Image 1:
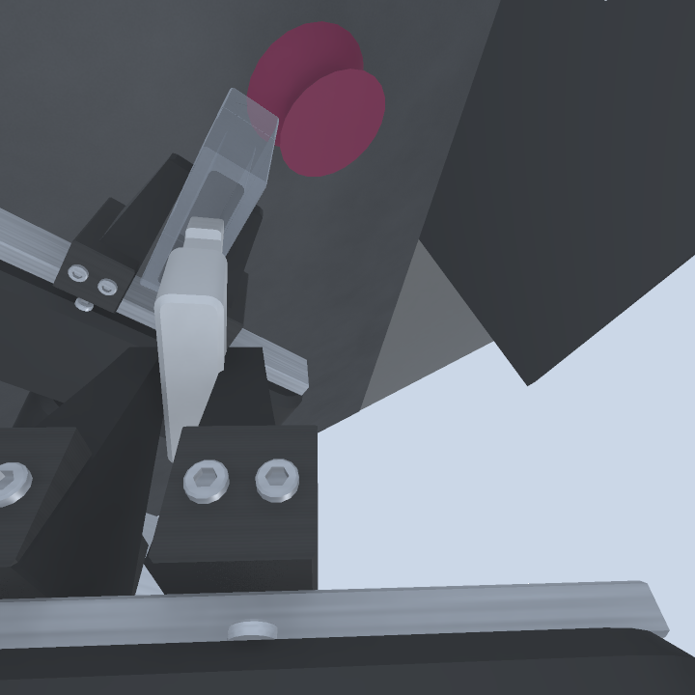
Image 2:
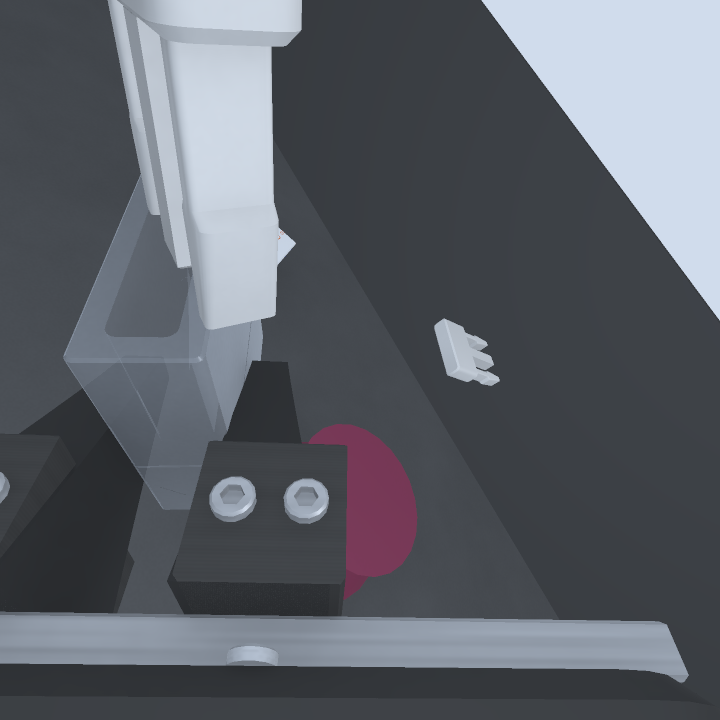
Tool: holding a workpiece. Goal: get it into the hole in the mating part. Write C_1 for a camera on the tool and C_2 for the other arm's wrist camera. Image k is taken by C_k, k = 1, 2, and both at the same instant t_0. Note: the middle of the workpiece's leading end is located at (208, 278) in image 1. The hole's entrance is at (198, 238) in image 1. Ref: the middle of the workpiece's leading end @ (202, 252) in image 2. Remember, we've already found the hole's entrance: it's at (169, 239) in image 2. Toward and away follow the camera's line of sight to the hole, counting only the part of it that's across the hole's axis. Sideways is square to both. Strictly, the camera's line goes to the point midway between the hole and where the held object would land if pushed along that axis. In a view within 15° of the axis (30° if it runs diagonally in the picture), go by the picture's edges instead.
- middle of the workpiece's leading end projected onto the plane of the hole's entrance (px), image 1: (210, 270)
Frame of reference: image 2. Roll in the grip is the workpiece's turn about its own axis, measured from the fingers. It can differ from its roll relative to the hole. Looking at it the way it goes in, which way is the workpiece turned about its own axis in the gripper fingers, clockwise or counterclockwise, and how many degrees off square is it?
7° clockwise
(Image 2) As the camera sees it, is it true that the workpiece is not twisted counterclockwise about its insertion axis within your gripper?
Yes
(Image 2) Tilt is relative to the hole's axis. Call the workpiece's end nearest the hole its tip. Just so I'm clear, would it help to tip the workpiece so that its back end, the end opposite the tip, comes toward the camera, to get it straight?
Yes
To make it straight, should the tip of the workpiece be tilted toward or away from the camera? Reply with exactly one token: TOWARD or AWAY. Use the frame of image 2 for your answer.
AWAY
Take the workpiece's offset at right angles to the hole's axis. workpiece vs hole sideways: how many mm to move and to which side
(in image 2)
4 mm, left
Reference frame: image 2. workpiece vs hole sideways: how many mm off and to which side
4 mm, right
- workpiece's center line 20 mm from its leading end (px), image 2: (180, 72)
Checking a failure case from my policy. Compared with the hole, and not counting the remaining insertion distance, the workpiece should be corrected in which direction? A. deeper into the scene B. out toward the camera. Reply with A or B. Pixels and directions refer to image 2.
A
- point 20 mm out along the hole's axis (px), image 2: (125, 89)
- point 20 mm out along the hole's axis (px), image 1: (180, 286)
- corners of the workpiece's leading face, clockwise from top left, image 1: (190, 216), (223, 219), (223, 331), (194, 330)
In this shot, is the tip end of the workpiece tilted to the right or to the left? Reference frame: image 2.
It's tilted to the left.
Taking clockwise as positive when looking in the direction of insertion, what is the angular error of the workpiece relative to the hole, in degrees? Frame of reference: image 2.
-25°
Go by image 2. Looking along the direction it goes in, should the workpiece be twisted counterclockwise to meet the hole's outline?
No.
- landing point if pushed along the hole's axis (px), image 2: (208, 274)
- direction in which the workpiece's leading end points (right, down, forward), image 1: [-0.18, -0.58, 0.79]
